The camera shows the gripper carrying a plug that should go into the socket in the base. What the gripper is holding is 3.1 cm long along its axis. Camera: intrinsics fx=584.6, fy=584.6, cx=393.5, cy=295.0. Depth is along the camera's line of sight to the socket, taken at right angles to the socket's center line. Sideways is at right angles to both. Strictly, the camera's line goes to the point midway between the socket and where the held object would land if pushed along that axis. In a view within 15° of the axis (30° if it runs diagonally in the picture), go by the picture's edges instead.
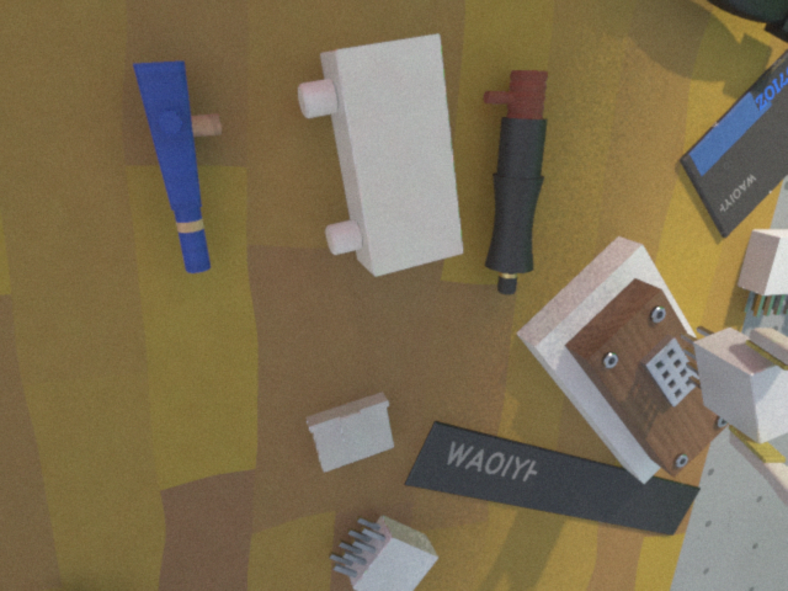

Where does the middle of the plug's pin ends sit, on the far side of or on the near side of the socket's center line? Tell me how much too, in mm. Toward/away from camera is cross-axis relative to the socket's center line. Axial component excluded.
Near side, 7 mm
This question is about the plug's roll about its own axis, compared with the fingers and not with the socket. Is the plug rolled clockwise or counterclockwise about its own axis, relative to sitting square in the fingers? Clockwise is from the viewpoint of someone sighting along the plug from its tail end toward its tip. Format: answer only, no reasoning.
Counterclockwise
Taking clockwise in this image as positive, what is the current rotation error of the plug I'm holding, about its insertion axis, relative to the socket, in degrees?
+21°
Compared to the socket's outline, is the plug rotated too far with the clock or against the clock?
with
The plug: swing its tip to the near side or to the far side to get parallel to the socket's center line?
Near side
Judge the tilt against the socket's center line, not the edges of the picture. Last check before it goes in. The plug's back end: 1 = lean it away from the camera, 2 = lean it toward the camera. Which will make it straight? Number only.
1
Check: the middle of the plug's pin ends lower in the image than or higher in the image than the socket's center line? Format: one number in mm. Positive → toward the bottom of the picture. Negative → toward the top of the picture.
-8
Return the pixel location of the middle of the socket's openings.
(675, 373)
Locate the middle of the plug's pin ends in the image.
(694, 353)
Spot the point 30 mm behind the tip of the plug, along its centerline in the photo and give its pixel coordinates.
(773, 401)
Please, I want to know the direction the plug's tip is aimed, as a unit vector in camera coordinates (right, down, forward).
[-0.18, -0.30, 0.94]
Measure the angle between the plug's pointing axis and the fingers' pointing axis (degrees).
10°
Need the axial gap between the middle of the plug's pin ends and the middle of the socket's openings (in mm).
7 mm
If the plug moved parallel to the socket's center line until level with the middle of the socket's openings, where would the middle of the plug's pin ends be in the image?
(676, 344)
